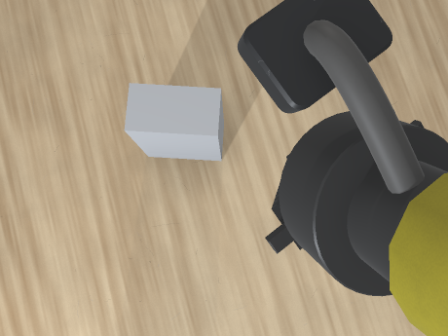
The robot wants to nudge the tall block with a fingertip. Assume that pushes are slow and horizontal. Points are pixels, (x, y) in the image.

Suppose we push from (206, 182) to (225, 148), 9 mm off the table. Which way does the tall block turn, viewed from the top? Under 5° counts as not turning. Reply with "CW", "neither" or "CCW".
CCW
